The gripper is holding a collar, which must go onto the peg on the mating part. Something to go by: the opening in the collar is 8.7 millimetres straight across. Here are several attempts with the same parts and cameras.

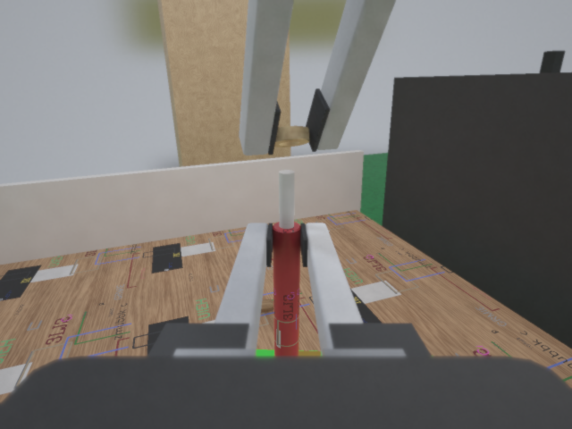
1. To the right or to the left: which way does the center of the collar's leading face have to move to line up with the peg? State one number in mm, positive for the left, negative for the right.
1.2
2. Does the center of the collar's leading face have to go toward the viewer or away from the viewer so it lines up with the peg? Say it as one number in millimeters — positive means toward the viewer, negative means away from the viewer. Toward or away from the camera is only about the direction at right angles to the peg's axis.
-3.3
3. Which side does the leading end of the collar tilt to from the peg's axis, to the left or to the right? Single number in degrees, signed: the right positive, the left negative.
5
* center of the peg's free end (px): [286, 171]

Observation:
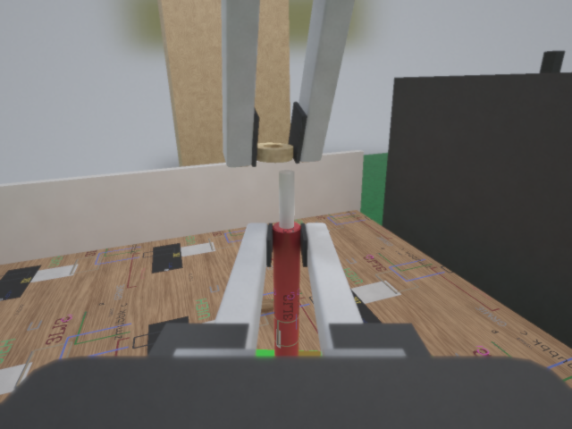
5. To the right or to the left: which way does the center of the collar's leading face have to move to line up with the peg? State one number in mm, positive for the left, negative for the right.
-6.0
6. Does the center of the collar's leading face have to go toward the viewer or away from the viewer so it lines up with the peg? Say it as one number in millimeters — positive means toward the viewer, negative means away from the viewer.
-2.7
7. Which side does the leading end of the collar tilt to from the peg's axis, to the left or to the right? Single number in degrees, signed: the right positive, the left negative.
-2
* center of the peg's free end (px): [286, 171]

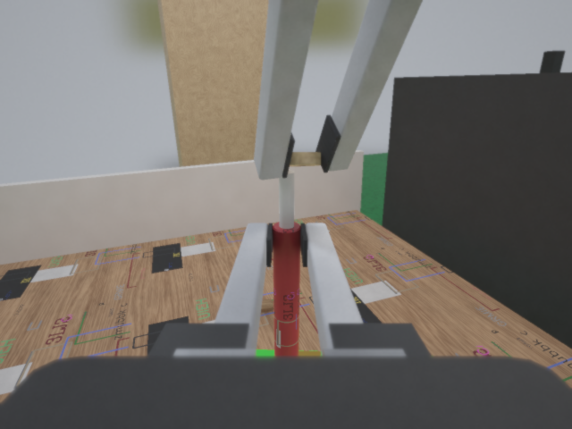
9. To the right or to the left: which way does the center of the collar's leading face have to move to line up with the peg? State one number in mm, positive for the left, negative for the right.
6.5
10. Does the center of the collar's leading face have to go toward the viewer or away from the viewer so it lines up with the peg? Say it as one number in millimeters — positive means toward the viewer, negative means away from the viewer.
0.5
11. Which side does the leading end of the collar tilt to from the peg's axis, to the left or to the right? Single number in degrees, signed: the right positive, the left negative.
1
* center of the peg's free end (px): [286, 171]

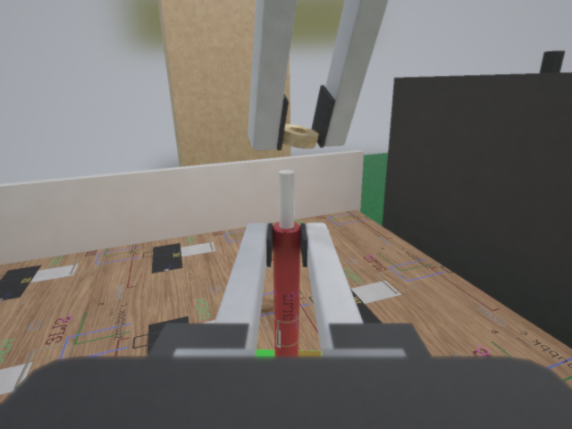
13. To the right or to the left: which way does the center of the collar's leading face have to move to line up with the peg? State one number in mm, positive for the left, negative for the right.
4.2
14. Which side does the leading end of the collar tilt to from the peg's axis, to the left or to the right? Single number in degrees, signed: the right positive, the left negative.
-11
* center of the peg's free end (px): [286, 171]

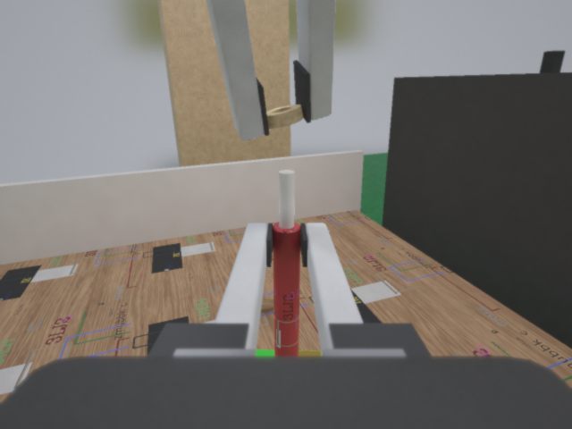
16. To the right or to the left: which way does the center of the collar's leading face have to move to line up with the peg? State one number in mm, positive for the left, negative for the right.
-1.1
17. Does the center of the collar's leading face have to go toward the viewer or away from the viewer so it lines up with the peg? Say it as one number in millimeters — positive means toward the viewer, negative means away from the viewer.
3.3
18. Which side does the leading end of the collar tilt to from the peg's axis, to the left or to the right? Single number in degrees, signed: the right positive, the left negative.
13
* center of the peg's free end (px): [286, 171]

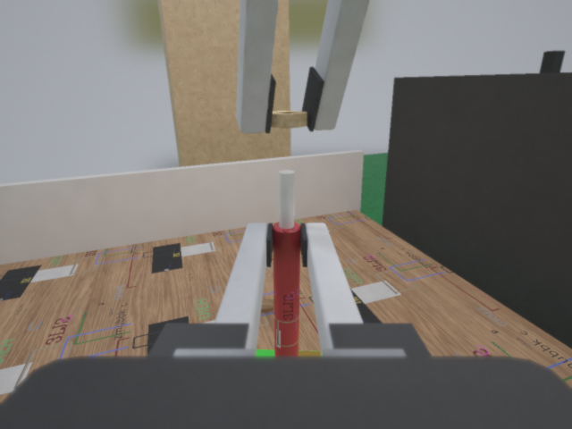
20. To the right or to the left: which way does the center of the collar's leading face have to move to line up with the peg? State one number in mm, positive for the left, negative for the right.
0.0
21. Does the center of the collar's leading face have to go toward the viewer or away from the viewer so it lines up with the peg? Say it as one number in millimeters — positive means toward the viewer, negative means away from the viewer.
0.0
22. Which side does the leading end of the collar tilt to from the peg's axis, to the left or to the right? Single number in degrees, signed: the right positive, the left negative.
0
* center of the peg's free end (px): [286, 171]
